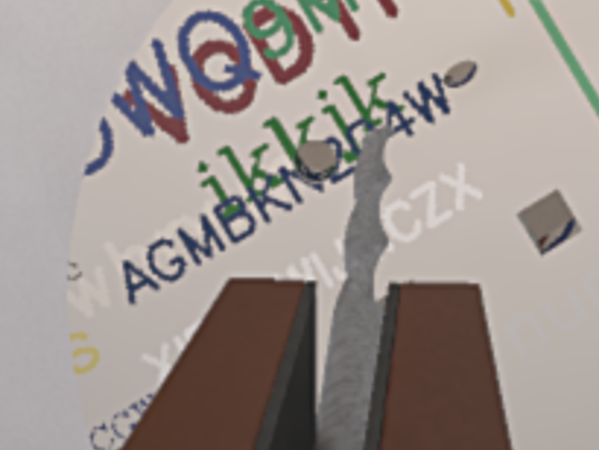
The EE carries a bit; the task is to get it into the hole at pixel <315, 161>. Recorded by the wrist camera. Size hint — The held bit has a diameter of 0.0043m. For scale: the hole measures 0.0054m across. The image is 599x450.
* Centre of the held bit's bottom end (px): (377, 136)
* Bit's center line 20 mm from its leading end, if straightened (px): (357, 243)
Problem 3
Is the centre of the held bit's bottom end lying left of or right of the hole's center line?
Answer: Right
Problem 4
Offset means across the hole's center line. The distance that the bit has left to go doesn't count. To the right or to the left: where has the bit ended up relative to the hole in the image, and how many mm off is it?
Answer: To the right, 6.5 mm
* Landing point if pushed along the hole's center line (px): (380, 119)
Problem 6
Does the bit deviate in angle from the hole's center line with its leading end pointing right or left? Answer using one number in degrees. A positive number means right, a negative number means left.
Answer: -2.4
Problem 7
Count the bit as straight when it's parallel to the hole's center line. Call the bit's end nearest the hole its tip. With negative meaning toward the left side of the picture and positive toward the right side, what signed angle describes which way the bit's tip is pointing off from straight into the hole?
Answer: -2.4°
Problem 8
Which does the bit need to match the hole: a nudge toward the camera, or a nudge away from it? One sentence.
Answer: It needs a nudge away from the camera.
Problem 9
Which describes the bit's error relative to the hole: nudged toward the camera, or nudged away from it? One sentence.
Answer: It's nudged toward the camera.
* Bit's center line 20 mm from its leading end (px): (366, 243)
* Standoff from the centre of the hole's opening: 4.3 mm
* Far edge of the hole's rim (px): (310, 182)
